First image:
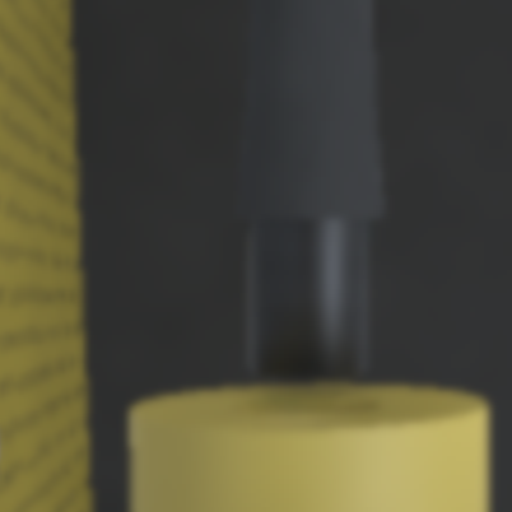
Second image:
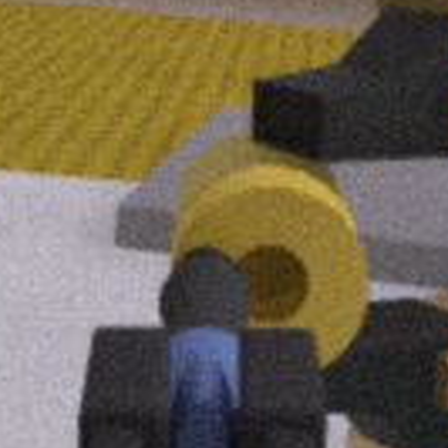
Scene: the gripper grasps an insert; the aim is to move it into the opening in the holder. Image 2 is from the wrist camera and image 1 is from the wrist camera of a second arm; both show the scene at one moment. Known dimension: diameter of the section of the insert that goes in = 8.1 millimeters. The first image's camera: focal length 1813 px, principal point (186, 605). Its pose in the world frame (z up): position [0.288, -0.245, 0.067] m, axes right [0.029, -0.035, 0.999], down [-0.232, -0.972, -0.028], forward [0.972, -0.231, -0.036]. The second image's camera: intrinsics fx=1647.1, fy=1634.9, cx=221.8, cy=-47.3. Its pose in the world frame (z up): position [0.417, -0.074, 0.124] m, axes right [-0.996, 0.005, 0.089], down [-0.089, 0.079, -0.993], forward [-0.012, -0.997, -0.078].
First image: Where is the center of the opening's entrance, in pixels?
(307, 405)
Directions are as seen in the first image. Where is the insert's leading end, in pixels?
(308, 373)
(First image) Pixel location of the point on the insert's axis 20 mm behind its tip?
(311, 71)
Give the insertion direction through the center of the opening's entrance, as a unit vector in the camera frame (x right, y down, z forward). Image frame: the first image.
[0.03, 0.97, 0.23]
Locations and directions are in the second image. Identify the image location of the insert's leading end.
(205, 279)
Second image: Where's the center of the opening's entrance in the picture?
(268, 285)
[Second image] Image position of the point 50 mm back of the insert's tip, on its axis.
(202, 426)
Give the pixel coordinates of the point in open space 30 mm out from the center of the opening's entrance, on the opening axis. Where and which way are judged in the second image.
(279, 368)
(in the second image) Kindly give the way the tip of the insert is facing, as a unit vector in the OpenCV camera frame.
[-0.01, -0.05, 1.00]
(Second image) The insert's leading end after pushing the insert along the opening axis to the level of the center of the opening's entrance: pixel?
(205, 276)
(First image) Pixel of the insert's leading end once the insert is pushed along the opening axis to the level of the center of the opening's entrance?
(308, 392)
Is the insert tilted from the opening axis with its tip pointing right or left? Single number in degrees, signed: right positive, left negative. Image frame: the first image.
-1
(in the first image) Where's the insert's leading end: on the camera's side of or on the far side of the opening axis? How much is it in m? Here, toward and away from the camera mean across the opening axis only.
Far side, 0.0074 m
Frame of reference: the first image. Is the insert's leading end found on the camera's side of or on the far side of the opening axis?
Far side
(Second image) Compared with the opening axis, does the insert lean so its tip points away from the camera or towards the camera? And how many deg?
Away, 1 degree
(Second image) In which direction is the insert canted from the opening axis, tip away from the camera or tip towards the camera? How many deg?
Away, 1 degree
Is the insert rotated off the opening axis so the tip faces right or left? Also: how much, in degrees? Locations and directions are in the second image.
0 degrees
